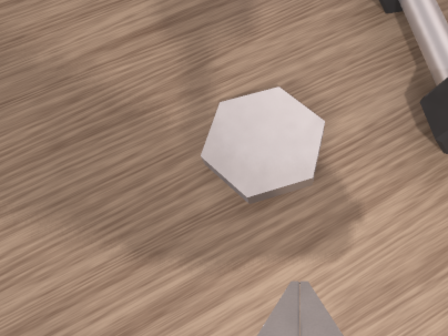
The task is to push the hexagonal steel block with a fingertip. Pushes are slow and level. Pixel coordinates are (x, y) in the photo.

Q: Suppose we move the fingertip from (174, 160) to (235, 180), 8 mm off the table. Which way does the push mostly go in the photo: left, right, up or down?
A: right

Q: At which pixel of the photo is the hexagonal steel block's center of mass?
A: (264, 142)

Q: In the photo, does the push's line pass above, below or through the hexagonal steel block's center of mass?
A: Below it

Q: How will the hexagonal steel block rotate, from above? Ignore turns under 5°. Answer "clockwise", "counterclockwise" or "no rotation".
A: counterclockwise
